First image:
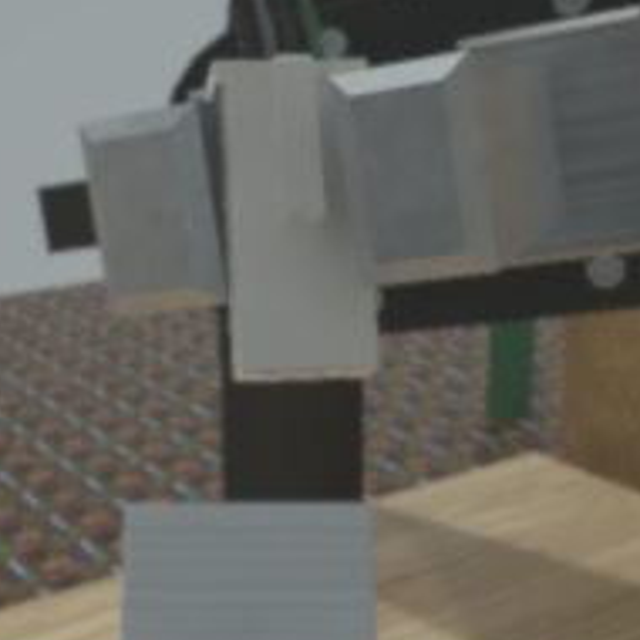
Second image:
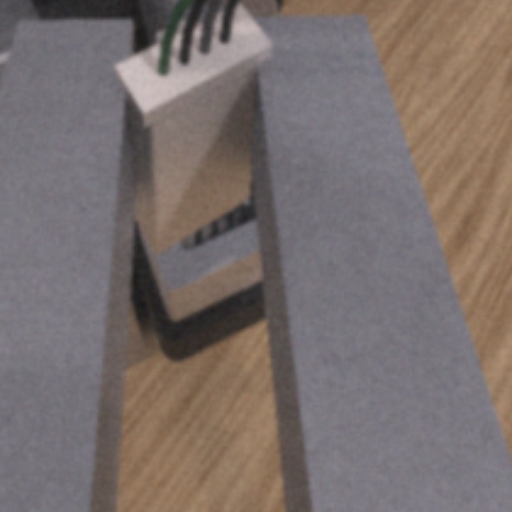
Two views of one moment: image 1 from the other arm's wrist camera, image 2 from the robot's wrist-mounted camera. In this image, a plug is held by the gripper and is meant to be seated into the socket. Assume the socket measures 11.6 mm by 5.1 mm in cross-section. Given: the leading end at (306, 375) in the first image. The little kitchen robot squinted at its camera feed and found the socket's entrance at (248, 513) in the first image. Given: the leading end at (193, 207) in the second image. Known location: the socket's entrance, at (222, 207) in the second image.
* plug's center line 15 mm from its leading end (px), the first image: (293, 192)
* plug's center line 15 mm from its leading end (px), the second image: (193, 123)
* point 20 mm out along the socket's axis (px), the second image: (225, 129)
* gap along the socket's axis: 11 mm
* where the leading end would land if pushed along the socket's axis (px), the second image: (194, 245)
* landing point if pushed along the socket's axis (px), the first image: (308, 517)
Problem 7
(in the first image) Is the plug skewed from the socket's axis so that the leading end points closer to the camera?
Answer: no
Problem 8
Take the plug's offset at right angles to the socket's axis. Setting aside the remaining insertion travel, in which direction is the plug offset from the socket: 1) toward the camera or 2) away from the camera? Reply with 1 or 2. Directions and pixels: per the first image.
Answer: 2
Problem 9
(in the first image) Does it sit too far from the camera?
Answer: Yes.
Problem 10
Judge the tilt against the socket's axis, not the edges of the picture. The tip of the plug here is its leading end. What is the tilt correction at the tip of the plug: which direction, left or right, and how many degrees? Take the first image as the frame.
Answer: Left, 3°
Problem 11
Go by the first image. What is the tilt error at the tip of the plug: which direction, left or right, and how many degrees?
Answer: Right, 3°
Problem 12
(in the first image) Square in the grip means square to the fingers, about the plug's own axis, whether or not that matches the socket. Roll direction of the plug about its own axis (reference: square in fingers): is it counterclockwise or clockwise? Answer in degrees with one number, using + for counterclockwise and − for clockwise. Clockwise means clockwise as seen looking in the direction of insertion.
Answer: 30
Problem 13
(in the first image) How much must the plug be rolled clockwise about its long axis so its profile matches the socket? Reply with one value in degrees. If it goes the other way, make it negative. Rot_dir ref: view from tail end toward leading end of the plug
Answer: 8
